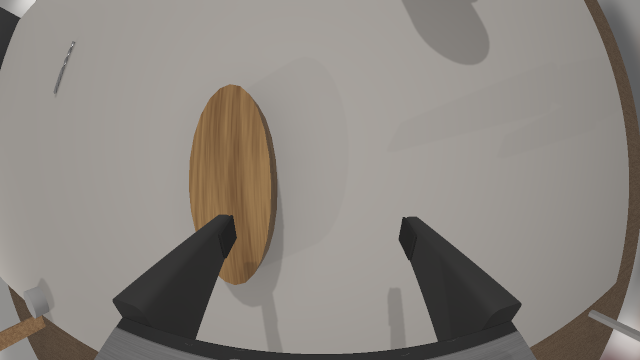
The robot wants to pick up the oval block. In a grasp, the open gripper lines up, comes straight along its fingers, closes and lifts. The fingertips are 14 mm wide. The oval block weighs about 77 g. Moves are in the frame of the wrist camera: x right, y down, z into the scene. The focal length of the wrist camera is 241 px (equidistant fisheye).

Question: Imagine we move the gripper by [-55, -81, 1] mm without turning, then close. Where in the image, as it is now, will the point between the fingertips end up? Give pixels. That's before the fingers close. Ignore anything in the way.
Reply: [218, 78]

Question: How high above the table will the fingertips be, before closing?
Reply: 45 mm

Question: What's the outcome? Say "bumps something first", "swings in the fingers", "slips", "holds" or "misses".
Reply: misses

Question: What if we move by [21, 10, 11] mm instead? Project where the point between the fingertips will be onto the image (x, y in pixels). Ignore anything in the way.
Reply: [356, 243]

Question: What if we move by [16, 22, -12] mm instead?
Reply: [352, 280]

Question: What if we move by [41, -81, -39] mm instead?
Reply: [421, 35]

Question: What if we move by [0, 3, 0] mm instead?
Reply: [317, 234]

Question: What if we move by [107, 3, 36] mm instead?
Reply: [464, 217]

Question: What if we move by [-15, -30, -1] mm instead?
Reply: [286, 168]

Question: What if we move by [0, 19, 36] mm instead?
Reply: [318, 246]
